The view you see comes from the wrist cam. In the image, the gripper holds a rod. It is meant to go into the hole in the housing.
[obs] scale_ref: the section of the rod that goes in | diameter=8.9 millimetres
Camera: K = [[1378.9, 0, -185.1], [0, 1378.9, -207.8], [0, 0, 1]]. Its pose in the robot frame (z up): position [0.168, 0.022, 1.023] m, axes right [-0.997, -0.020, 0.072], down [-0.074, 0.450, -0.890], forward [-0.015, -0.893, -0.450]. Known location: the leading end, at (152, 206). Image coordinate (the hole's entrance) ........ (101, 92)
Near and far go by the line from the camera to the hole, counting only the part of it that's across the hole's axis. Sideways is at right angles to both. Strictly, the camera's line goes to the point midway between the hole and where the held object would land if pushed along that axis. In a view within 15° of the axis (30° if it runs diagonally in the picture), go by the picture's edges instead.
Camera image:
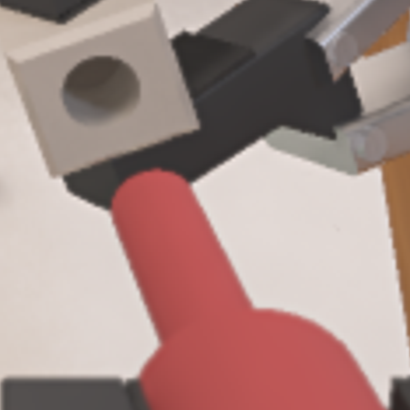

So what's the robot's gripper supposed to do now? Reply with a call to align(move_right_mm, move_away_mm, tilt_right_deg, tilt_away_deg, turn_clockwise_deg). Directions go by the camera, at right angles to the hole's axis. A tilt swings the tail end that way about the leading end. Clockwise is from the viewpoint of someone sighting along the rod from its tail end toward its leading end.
align(0.0, 0.0, 0, 0, 0)
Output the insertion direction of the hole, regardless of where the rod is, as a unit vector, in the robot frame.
[0.00, -0.97, -0.23]
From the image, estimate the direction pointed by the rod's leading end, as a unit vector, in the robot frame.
[0.00, -0.97, -0.23]
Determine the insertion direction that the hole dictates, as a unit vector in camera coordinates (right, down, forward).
[0.00, -0.23, 0.97]
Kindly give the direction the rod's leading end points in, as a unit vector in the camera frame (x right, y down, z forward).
[0.00, -0.23, 0.97]
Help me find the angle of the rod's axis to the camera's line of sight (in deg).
32.4 deg
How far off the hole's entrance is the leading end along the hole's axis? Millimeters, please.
27 mm
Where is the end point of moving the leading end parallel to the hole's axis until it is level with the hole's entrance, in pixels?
(101, 92)
